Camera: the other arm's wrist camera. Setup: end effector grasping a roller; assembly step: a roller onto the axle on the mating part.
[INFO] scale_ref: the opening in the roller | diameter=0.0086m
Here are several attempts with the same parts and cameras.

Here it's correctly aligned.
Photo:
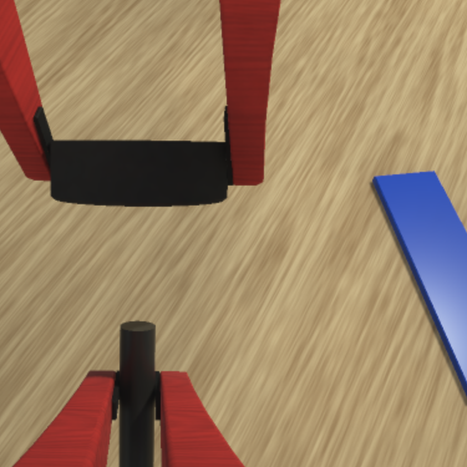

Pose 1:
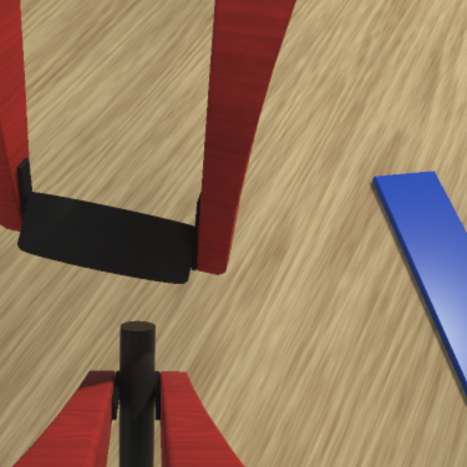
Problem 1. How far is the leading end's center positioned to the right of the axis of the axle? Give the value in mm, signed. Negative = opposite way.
-8.1

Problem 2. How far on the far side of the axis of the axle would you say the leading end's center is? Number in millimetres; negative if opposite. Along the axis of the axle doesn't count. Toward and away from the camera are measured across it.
1.4

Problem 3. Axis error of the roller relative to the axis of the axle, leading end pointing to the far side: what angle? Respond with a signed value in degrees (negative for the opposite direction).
-8
